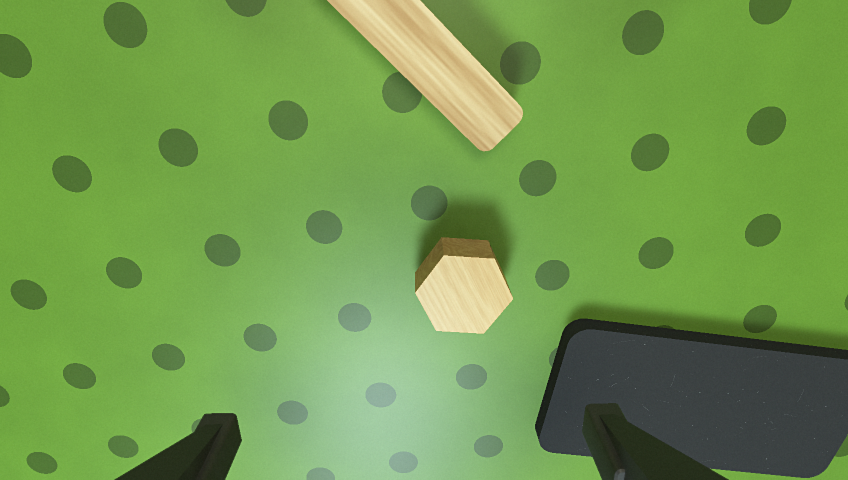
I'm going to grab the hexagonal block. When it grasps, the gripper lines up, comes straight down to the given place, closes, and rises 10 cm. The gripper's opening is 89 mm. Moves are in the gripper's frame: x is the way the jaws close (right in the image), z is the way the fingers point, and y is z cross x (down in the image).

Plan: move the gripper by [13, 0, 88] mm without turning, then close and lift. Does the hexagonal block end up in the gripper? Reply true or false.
true

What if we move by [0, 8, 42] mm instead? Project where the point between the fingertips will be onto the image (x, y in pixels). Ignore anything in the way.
[413, 351]

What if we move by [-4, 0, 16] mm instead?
[399, 383]

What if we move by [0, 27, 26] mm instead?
[414, 430]

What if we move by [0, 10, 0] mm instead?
[413, 453]

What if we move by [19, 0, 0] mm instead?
[484, 420]

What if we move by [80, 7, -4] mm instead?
[724, 446]

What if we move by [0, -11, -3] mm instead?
[410, 396]
